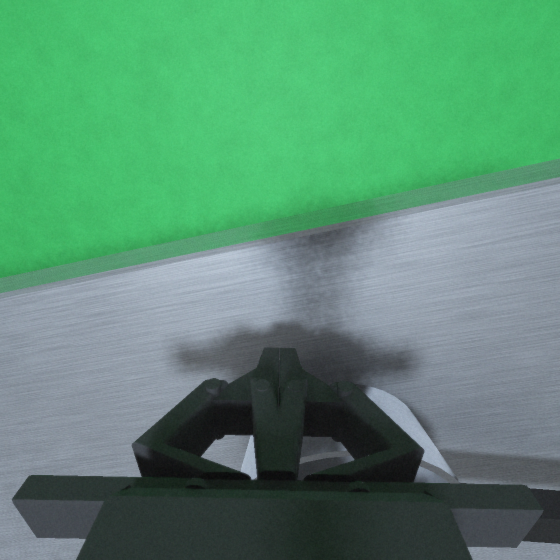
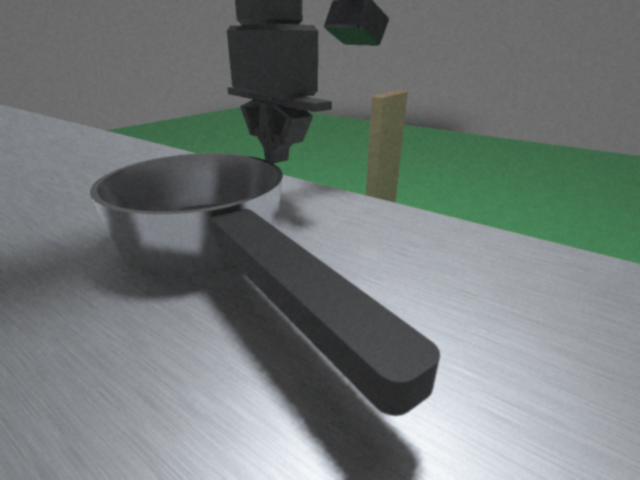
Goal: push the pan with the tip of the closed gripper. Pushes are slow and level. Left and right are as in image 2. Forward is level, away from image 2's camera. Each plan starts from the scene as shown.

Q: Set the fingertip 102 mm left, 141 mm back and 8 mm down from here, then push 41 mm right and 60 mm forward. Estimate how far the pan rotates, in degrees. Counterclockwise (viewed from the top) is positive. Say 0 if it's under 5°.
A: -23

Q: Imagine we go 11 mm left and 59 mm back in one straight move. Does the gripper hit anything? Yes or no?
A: Yes

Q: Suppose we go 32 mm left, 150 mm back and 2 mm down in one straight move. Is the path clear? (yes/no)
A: no
